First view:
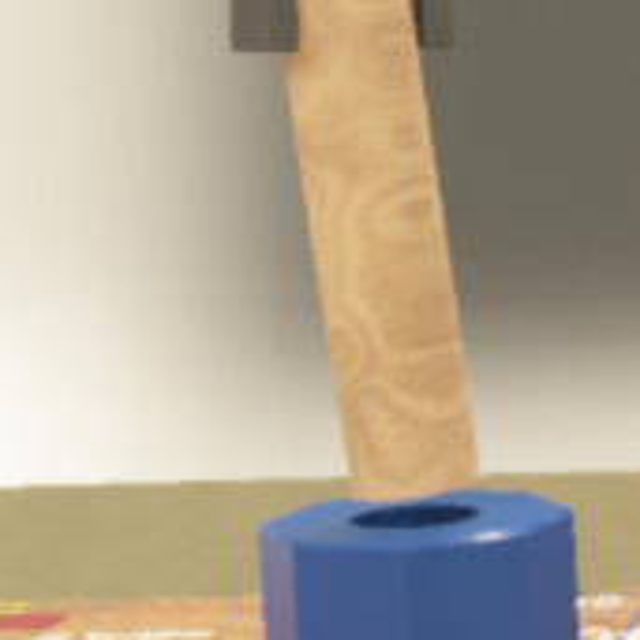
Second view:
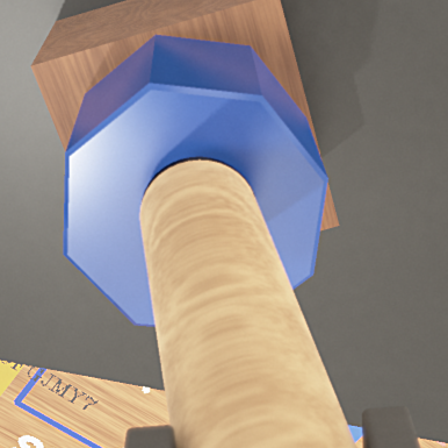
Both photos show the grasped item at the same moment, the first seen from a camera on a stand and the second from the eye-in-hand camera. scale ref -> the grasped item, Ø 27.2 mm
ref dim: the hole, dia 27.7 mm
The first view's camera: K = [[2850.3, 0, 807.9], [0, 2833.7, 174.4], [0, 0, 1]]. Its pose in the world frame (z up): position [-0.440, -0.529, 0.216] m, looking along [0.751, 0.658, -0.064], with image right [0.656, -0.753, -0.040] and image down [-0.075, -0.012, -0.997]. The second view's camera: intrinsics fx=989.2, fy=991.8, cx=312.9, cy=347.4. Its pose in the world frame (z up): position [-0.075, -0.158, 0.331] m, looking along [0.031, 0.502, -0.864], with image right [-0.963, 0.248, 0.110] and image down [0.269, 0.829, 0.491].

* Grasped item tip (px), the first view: (417, 485)
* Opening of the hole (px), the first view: (414, 516)
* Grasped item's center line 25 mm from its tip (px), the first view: (399, 369)
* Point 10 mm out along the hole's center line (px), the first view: (412, 469)
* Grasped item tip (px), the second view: (199, 216)
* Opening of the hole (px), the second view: (199, 212)
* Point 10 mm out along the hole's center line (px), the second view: (199, 228)
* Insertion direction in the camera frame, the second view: [-0.11, -0.49, 0.86]
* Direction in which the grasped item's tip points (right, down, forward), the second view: [-0.21, -0.51, 0.84]
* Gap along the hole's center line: 7 mm
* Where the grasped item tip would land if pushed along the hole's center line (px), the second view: (198, 205)
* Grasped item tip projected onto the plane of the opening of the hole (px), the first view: (418, 517)

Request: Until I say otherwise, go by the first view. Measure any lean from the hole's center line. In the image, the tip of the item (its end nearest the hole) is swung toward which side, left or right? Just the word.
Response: right

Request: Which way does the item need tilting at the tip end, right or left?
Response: Left

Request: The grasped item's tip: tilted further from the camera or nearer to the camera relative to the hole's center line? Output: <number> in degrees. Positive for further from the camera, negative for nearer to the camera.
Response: 1

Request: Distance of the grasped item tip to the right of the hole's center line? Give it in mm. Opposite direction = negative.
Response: 1

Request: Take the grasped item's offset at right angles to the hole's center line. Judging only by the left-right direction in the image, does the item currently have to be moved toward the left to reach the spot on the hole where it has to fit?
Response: Yes

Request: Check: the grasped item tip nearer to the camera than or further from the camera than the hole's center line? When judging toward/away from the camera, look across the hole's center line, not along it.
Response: Nearer
